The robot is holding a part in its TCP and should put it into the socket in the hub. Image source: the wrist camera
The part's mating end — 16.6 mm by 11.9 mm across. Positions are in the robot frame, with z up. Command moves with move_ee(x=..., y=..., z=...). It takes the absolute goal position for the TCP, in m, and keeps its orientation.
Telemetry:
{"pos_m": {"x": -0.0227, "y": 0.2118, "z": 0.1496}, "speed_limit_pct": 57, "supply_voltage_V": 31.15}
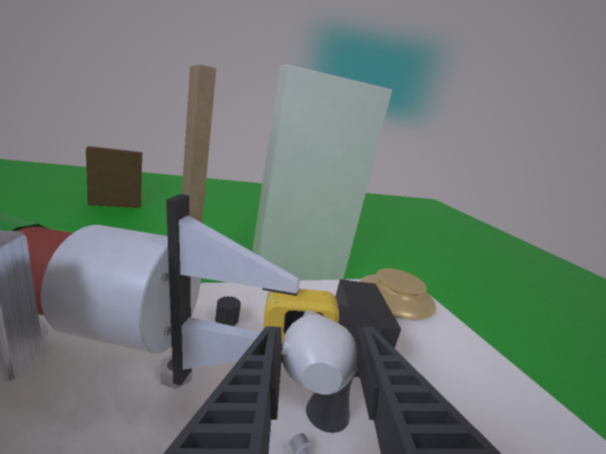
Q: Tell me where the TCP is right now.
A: {"x": -0.0227, "y": 0.2118, "z": 0.1496}
